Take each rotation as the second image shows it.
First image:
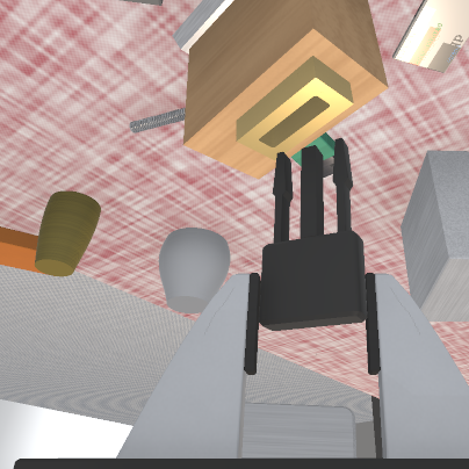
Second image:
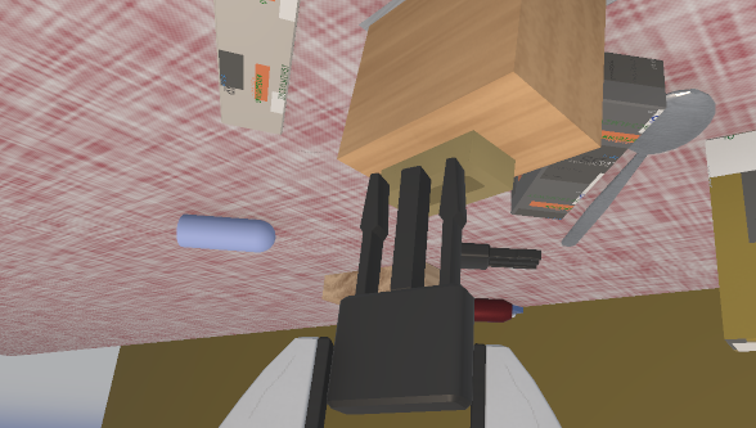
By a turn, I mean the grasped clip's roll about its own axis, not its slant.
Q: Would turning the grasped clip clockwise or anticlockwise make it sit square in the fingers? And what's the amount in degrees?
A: clockwise, 22.5°
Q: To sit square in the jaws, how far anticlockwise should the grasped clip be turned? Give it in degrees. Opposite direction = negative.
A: -22.5
